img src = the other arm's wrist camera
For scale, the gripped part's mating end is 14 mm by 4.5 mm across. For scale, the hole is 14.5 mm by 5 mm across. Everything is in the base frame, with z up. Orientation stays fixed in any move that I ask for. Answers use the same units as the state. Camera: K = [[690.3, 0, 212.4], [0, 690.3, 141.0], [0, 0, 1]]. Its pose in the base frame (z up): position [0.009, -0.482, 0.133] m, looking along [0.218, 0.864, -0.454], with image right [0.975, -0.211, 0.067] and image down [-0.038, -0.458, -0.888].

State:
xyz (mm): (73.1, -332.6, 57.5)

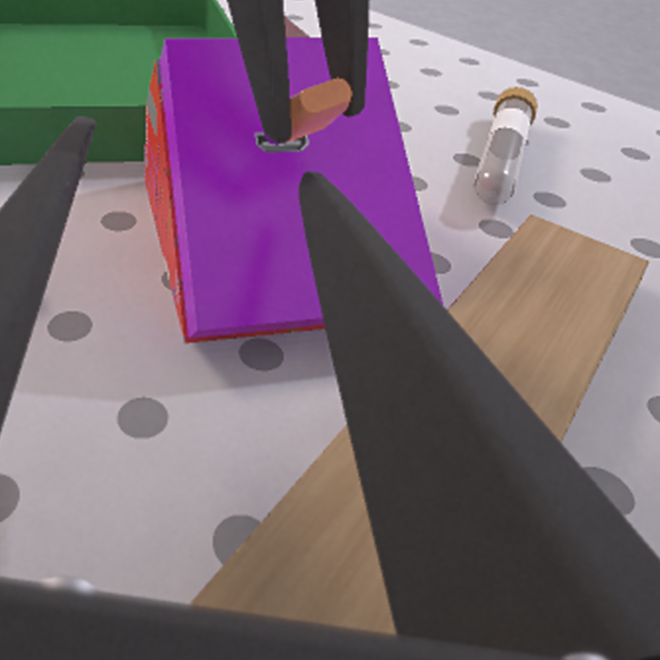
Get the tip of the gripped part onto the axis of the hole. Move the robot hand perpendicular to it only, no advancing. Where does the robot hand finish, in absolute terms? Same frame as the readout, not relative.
(73.1, -332.6, 57.5)
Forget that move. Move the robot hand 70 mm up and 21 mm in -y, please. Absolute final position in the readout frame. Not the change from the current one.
(73.1, -353.6, 127.5)
